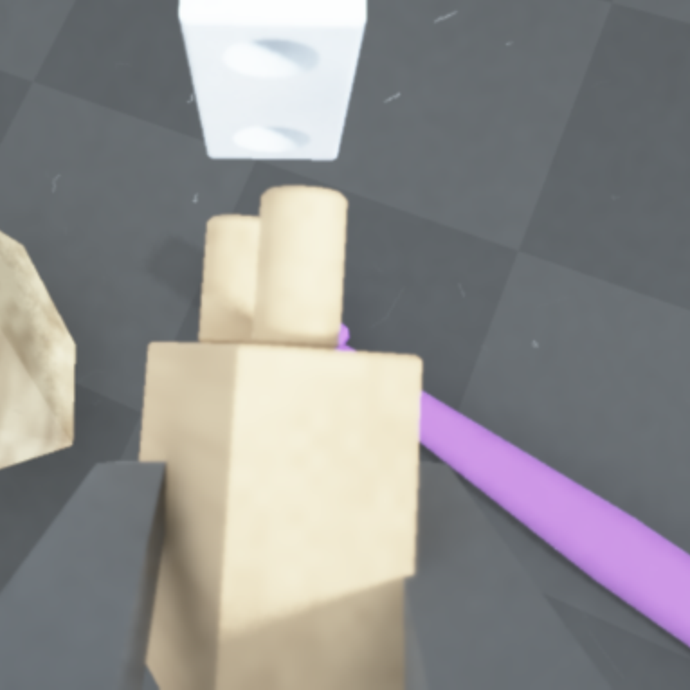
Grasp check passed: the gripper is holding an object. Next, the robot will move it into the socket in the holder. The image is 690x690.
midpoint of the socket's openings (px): (272, 103)
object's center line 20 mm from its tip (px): (258, 392)
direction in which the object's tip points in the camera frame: [0.06, -0.99, 0.15]
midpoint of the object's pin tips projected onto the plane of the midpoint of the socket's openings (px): (271, 129)

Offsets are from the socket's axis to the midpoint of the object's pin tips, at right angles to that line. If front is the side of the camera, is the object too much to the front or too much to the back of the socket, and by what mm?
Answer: Too much to the back, 8 mm.

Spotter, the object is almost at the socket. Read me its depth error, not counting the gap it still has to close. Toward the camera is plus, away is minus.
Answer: -8 mm

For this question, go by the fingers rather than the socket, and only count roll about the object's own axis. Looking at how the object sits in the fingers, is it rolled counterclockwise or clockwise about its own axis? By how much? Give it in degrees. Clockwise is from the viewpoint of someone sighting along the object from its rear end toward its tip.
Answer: 17° clockwise

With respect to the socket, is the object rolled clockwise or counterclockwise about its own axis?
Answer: clockwise

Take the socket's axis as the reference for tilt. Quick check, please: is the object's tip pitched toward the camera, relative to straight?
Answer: Yes

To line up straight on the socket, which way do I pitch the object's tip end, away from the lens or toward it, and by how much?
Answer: Away from the lens, 6°

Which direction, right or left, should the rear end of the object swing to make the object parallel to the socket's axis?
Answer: right

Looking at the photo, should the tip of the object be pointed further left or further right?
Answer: It should be pointed further left.

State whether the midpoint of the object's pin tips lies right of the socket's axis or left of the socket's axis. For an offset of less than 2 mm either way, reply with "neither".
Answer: neither

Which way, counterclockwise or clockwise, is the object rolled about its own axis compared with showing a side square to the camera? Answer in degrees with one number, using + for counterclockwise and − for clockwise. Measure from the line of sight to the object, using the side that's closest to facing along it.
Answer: -16
